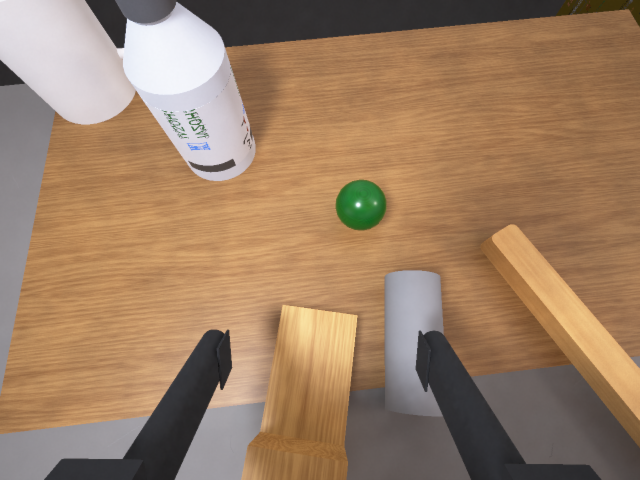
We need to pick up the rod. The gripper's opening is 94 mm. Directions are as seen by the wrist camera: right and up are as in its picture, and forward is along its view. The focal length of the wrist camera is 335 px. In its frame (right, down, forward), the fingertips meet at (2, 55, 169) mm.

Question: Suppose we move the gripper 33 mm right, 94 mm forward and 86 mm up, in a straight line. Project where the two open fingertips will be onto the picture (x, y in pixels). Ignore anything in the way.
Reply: (304, 200) and (424, 200)

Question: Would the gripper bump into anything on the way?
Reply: No

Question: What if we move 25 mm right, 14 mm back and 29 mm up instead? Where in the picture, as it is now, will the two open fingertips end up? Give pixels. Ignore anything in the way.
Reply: (277, 295) and (480, 296)

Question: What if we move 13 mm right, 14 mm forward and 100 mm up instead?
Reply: (261, 158) and (434, 157)

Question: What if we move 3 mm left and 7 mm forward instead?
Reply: (227, 344) and (406, 345)

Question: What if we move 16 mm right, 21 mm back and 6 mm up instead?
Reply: (254, 350) and (468, 352)

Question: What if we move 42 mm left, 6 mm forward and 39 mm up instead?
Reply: (154, 270) and (333, 270)

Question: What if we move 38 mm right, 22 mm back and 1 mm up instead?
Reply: (302, 363) and (517, 365)

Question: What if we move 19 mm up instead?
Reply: (230, 311) and (416, 312)

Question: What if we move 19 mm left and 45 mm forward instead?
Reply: (219, 325) and (366, 326)
